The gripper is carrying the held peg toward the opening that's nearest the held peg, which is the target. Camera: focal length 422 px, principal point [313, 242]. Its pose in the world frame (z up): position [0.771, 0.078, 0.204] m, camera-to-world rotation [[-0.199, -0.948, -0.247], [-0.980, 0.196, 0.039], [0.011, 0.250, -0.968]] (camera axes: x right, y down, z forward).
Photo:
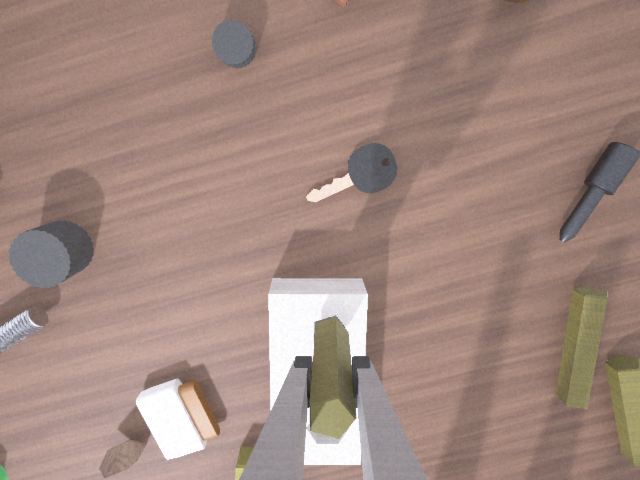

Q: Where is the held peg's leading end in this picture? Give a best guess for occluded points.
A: [330, 332]
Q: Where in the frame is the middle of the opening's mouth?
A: [329, 332]
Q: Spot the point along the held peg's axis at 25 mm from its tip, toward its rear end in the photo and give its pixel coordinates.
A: [330, 359]
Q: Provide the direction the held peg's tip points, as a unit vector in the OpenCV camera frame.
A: [0.04, -0.23, 0.97]
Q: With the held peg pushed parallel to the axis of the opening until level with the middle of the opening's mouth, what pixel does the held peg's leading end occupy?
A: [330, 328]
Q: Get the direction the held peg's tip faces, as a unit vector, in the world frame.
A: [-0.03, -0.04, -1.00]
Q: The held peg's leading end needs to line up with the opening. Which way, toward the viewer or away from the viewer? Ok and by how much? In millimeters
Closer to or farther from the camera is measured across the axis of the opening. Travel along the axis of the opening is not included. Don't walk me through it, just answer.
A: 2.1 mm away
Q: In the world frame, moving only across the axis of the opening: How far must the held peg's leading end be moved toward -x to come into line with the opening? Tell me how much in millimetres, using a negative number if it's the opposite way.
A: 2.0
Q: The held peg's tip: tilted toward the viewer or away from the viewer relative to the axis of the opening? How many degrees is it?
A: 1° away
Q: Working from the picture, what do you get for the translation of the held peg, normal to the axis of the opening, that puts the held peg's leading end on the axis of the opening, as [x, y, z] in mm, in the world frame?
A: [-2.0, 0.6, 0.0]
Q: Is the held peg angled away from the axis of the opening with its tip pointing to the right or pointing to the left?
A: Right
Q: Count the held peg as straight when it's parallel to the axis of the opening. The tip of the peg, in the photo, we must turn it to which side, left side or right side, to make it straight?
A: left
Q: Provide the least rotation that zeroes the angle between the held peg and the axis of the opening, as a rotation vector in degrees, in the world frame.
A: [3, -2, 0]
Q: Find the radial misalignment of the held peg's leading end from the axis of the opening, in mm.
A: 2.1
